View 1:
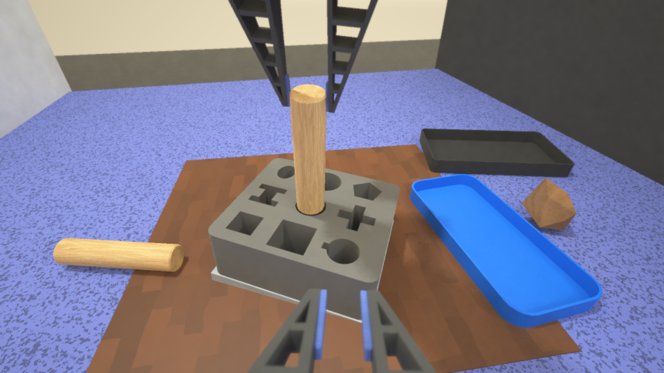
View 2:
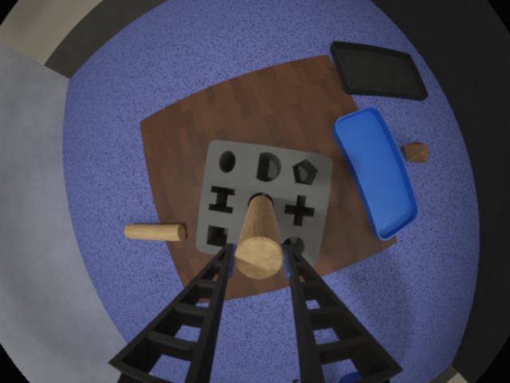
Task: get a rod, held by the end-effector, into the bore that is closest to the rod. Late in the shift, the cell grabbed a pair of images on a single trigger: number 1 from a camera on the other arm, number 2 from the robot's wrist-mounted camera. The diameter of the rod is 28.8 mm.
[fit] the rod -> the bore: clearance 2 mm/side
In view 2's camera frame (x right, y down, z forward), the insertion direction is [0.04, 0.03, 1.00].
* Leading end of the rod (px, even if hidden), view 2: x=260, y=206
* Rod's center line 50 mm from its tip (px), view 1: x=309, y=169
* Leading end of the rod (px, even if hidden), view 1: x=310, y=205

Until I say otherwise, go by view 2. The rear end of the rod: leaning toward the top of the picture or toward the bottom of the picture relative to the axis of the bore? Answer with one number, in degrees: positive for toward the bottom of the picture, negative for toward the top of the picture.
9

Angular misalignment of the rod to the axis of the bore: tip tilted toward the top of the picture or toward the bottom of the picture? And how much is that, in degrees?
Up, 9 degrees
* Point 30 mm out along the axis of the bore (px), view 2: x=260, y=207
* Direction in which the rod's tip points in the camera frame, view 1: [-0.03, 0.71, 0.70]
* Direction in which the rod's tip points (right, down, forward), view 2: [0.05, -0.12, 0.99]
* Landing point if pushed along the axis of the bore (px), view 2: x=260, y=206

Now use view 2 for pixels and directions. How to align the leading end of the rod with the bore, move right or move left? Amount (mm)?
Left, 0.1 mm
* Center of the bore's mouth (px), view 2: x=260, y=205

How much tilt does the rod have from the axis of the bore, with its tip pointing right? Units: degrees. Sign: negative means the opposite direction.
0
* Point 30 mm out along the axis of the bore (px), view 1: x=311, y=182
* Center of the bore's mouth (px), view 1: x=310, y=205
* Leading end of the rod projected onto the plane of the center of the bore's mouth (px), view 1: x=310, y=206
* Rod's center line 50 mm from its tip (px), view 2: x=260, y=219

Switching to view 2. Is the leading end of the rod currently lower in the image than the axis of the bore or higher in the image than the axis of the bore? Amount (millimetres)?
Lower, 1.5 mm

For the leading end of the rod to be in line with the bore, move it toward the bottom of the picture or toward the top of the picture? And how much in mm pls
Up, 1.5 mm

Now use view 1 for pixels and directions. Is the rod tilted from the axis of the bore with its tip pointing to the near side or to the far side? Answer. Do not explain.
Far side

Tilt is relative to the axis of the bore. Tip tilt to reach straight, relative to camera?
8° toward the camera.
